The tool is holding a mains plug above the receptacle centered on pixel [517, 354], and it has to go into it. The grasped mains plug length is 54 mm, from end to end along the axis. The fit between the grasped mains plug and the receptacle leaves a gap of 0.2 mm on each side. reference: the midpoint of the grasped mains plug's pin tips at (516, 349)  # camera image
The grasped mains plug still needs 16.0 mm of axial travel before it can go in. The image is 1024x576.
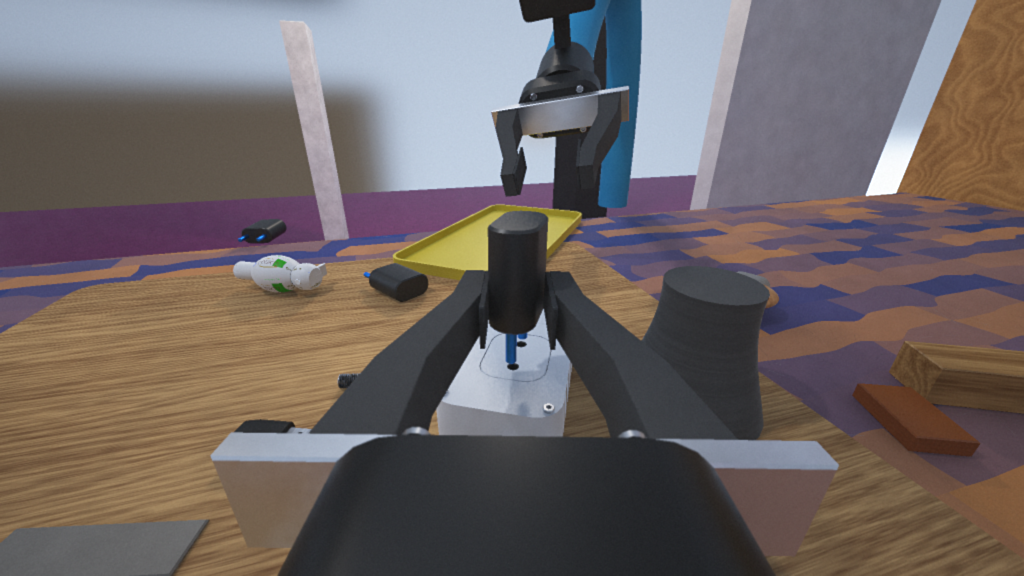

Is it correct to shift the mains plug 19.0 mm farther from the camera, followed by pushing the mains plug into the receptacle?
Not yet. Twist the mains plug 3° counterclockwise, as seen from its tail end. Then make that move, and slide it straight in.

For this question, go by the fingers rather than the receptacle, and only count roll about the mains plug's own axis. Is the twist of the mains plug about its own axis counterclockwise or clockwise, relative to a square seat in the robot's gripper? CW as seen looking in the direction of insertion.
clockwise

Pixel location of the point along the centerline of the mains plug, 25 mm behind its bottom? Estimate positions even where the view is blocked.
(518, 294)

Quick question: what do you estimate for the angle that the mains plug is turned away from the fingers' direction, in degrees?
90

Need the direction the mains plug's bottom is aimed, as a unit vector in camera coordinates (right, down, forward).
[-0.01, 0.91, 0.40]

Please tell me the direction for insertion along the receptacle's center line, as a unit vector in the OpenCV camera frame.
[0.00, 0.91, 0.42]

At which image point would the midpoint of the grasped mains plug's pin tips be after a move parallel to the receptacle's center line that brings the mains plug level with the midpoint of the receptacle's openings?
(516, 380)

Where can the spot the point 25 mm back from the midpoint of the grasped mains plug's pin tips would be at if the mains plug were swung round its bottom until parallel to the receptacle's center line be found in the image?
(517, 294)
